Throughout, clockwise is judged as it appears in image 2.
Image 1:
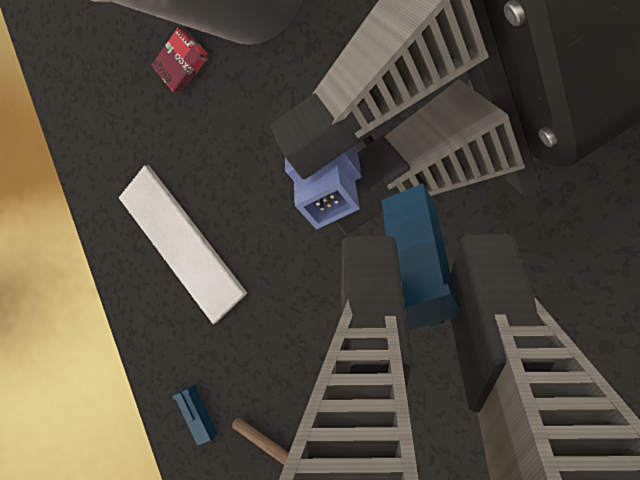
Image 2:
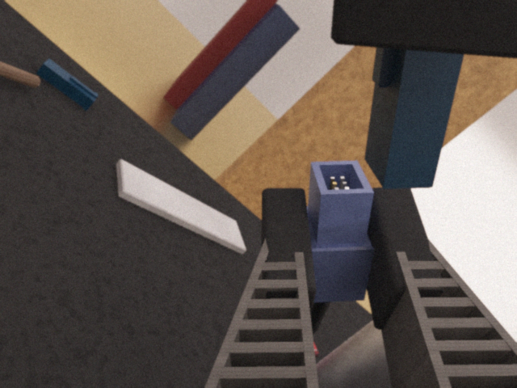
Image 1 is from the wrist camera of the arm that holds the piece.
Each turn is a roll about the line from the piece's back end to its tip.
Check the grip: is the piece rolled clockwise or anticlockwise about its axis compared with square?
anticlockwise
